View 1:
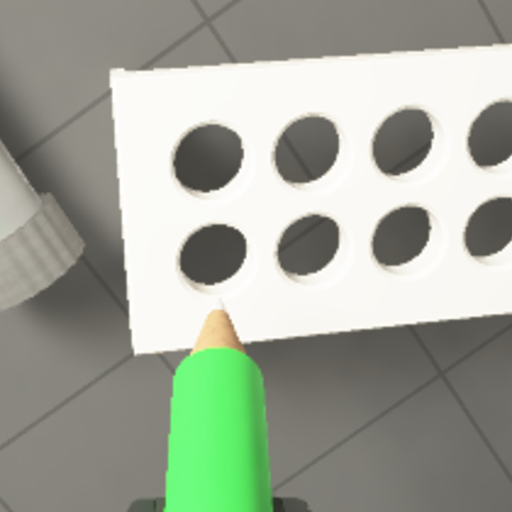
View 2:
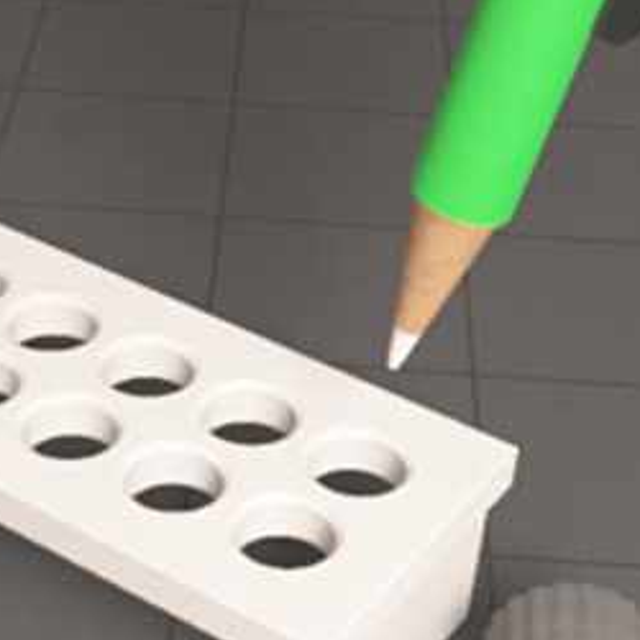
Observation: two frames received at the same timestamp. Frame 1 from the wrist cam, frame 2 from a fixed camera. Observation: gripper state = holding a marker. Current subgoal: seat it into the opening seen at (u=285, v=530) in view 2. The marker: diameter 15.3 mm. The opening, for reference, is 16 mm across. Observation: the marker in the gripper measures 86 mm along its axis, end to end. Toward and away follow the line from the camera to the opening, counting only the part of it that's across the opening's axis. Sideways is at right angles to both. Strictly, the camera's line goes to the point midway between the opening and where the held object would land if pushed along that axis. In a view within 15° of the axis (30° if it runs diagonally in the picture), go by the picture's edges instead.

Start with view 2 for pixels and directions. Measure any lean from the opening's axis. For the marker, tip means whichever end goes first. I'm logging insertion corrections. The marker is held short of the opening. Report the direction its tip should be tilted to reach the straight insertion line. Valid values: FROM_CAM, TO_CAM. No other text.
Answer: FROM_CAM

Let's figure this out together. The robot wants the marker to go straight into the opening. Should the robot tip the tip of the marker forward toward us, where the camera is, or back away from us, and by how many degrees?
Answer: Back away from us, 2 degrees.

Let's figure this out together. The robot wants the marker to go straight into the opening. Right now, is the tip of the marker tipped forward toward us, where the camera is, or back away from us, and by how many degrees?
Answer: Forward toward us, 2 degrees.

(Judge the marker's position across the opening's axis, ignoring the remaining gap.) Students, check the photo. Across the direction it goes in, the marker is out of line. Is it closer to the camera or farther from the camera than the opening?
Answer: Farther

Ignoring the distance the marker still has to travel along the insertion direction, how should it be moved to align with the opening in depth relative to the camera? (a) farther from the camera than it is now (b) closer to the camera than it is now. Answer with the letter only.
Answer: b

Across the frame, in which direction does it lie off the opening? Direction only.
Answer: right

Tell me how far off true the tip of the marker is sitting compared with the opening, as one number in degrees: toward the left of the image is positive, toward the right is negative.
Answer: 12°

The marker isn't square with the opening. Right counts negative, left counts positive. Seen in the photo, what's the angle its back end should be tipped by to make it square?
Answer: 12°

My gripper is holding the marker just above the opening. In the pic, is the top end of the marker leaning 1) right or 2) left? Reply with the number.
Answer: 1
